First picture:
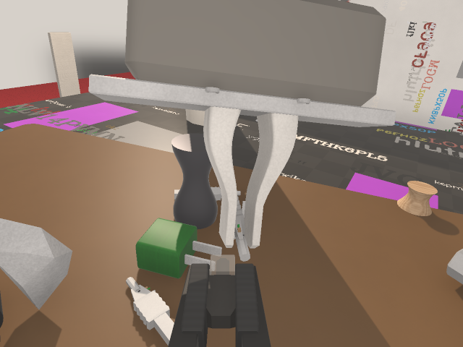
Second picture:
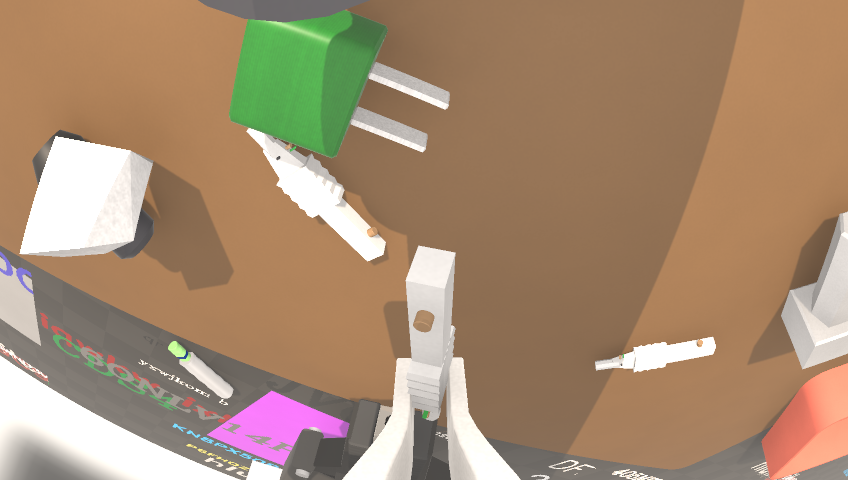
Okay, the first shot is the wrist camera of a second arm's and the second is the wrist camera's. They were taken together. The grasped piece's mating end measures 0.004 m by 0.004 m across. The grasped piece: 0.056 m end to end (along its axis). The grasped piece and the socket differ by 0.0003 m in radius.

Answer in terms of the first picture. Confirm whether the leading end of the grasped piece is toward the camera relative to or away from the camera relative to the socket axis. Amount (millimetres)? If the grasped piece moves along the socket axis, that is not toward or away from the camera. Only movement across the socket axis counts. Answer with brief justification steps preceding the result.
The first picture: tip at (245,257), socket at (223,262)
The second picture: tip at (431,413), socket at (394,422)
Let g be the gap along the axis, d the offset away from the first picture's camera, and s the offset to the right in the first picture
s ≈ 8.2 mm
In the first picture it looks 2.2 mm out along the axis: 0.69 g - 0.72 d + 0.04 s = 2.2
In the second picture it looks 4.3 mm out along the axis: 0.38 g + 0.92 d + 0.01 s = 4.3
Solving: g = 5.2 mm, d = 2.4 mm
So: away, 2.4 mm
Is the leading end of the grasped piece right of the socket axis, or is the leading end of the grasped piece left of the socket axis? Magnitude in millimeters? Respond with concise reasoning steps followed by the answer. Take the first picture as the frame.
Tip at (245,257), socket at (223,262)
Gap along the axis ≈ 5.2 mm
Pushed straight in, it lands at (245,267)
Its miss has a component of 22.7 px right
Scale that way ≈ 2.76 px/mm
Offset = 22.7 / 2.76 = 8.2 mm
So: right, 8.2 mm
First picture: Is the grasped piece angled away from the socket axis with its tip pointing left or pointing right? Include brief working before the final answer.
Tip at (245,257)
20 mm back along its center line: (236,223)
If it were straight, that would be at (243,225)
The difference has a component of 6.7 px left
At about 2.29 px/mm, that's 6.7 / 2.29 = 2.9 mm
Its rear end leans asin(2.9 / 20) = 8° that way, so its tip points right
So: right
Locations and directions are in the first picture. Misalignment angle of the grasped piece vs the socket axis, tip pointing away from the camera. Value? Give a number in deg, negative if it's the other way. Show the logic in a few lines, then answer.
Tip at (245,257)
20 mm back along its center line: (236,223)
If it were straight, that would be at (243,225)
The difference has a component of 2.4 px toward the camera
At about 1.86 px/mm, that's 2.4 / 1.86 = 1.3 mm
Its rear end leans asin(1.3 / 20) = 4° that way, so its tip points away from the camera
So: 4
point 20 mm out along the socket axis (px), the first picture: (224,228)
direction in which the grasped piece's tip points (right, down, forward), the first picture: [0.15, 0.51, -0.85]
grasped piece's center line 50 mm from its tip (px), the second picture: (431,291)
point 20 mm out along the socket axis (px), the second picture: (402,387)
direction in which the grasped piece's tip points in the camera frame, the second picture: [0.01, 0.68, 0.73]
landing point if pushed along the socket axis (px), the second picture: (428,421)
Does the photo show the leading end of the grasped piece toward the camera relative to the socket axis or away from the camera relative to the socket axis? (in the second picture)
away
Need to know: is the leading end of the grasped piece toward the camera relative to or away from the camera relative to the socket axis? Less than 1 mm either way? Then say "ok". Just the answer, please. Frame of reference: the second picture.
away
